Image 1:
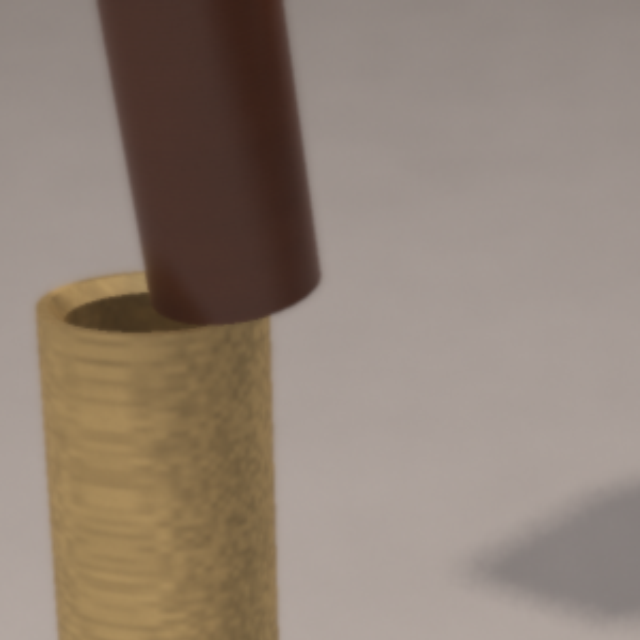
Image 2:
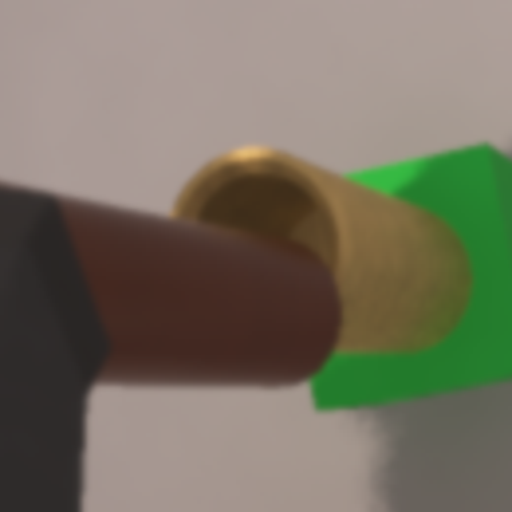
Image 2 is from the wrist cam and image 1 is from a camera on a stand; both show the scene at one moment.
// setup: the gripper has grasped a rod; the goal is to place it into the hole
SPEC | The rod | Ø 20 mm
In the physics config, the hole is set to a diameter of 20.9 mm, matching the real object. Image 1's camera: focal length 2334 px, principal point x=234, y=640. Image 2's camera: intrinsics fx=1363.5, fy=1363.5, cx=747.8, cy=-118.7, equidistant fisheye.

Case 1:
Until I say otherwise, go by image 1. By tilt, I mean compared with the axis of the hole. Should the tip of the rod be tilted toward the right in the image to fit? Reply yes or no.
no
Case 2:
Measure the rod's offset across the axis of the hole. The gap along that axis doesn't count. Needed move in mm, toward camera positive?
-2 mm
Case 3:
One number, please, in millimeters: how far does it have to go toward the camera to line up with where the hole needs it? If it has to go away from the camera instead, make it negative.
-2 mm
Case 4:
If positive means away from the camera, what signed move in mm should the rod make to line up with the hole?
+2 mm
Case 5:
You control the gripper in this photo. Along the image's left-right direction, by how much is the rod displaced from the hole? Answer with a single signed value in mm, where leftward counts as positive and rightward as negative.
-10 mm
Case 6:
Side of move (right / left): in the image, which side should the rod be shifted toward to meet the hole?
Left
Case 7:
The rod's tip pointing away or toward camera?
away
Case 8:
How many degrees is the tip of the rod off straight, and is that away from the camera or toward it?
9°, away from the camera
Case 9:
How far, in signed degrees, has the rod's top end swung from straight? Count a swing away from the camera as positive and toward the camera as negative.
-9°
